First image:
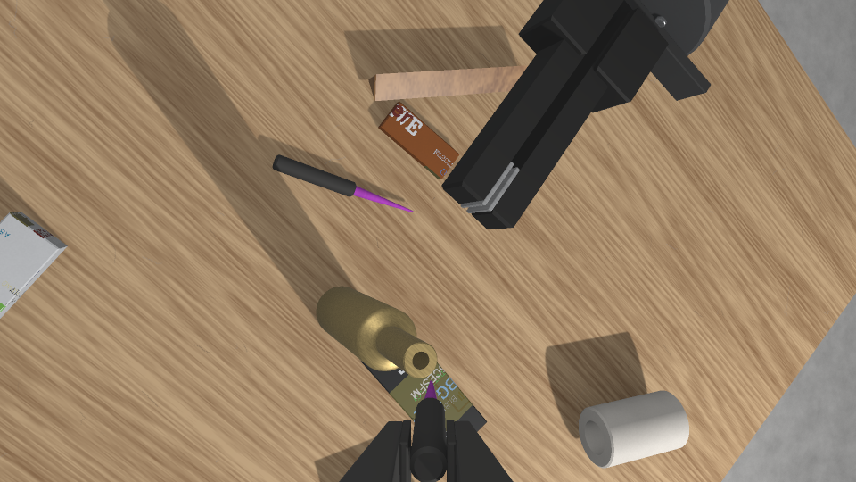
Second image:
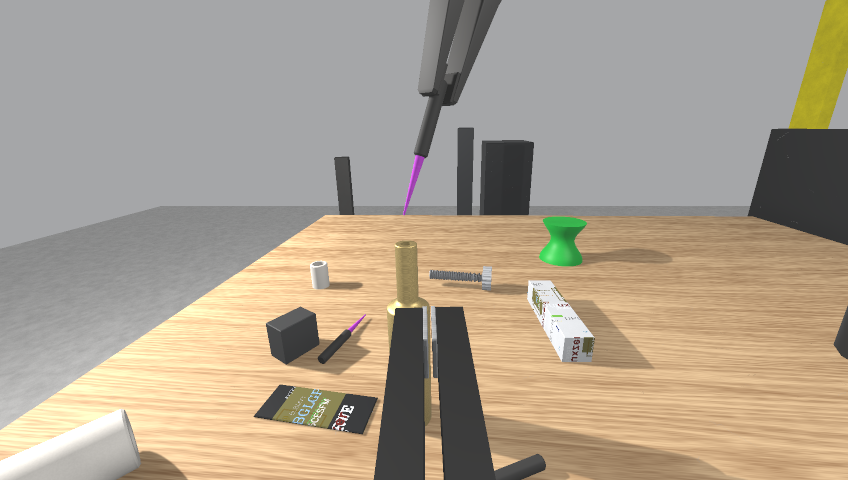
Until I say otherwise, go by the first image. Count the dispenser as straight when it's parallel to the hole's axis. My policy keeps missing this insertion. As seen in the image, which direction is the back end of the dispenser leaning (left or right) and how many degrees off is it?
Left, 21 degrees

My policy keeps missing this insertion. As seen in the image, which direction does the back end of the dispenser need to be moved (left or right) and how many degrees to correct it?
Right, 21 degrees

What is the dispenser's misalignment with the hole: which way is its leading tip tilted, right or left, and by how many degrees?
Right, 21 degrees

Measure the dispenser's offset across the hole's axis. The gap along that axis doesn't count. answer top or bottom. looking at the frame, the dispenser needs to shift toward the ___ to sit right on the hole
top

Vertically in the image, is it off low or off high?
Low

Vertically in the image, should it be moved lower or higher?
Higher

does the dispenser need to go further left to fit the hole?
no

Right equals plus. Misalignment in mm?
-2.1 mm
